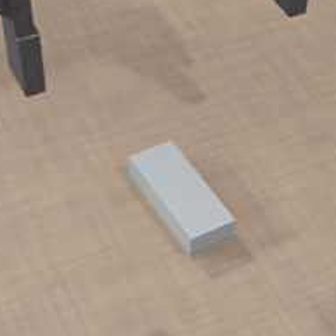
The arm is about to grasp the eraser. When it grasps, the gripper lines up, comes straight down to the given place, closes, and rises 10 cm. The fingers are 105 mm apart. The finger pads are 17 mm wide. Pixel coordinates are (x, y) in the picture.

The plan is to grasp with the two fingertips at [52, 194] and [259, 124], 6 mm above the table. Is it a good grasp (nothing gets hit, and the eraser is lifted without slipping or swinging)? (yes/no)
yes
